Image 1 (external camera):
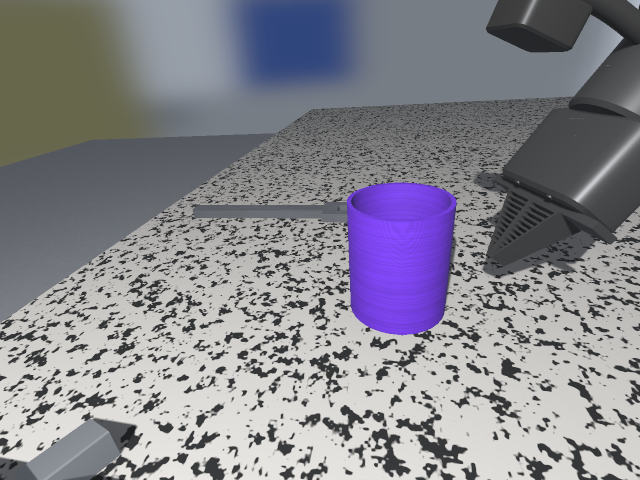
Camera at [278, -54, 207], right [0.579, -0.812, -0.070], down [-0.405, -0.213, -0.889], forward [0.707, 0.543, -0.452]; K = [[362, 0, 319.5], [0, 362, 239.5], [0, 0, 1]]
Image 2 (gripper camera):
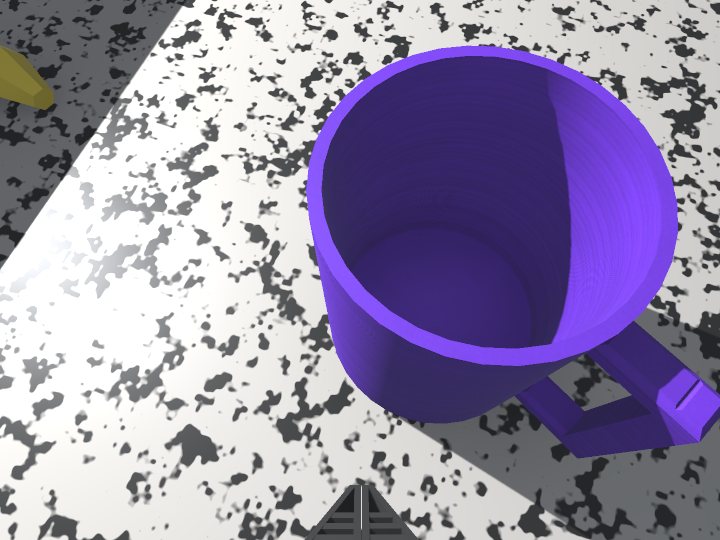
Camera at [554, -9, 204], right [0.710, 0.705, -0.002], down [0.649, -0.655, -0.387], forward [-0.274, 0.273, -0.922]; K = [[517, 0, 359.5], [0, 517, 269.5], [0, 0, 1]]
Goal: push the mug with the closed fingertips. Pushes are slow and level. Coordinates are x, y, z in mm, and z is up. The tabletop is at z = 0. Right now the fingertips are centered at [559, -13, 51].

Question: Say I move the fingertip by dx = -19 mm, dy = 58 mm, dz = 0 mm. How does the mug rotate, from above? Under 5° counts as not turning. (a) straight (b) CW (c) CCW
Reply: a
